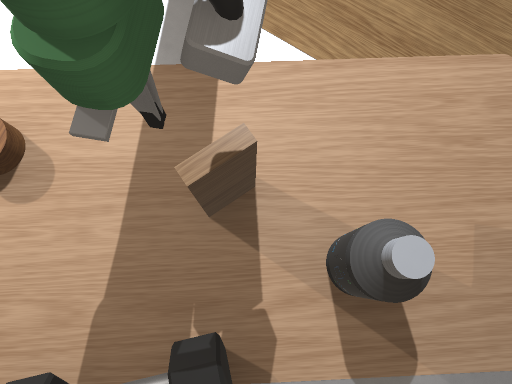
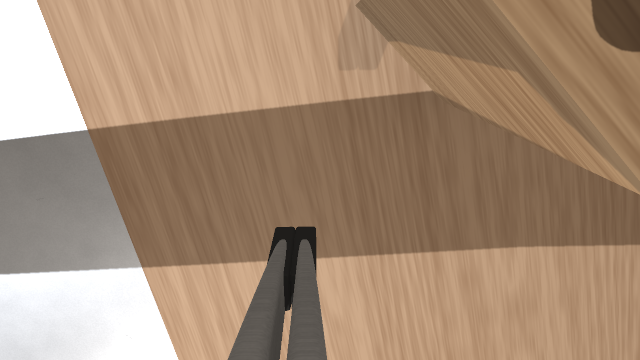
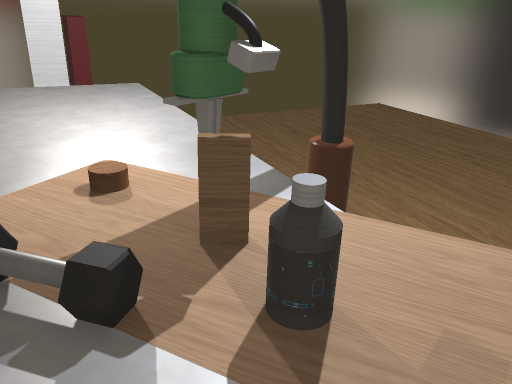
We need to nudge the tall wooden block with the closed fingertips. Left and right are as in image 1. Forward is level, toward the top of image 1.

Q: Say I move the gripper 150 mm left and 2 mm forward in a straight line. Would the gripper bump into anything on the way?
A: No.
